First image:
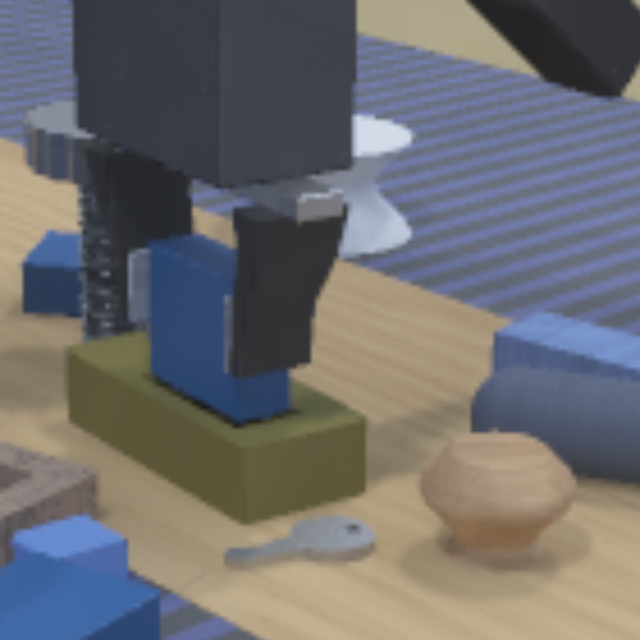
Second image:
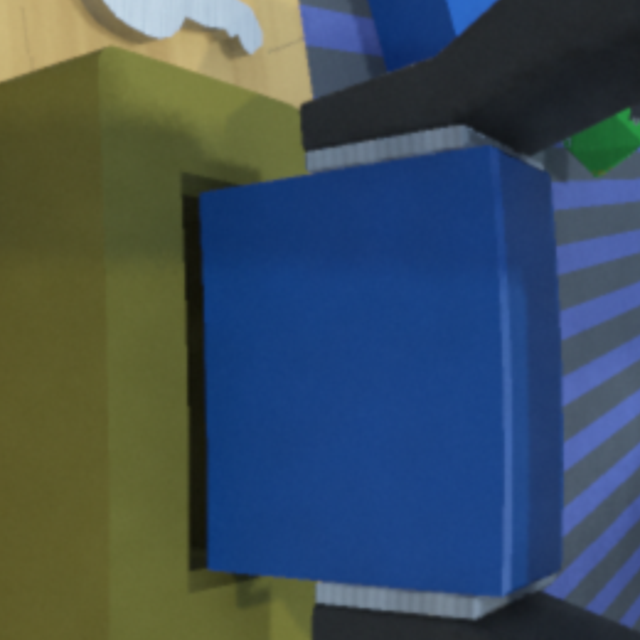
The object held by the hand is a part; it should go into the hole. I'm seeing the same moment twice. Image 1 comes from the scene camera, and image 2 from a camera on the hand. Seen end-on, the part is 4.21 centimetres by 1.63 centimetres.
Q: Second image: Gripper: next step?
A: It's lined up and straight, so slide it straight in.
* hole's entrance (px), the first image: (219, 393)
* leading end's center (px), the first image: (219, 393)
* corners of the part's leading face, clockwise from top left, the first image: (153, 375), (200, 365), (287, 411), (239, 422)
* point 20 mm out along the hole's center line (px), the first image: (219, 320)
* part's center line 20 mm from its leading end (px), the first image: (219, 319)
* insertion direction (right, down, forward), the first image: [-0.05, 0.88, 0.48]
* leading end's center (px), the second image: (244, 381)
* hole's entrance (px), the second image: (242, 381)
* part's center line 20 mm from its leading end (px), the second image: (394, 375)
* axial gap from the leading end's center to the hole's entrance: 0.2 mm
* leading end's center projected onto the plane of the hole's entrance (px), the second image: (242, 381)
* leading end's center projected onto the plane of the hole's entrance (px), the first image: (219, 393)
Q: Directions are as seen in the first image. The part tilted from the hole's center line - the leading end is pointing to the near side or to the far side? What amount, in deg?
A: 0°
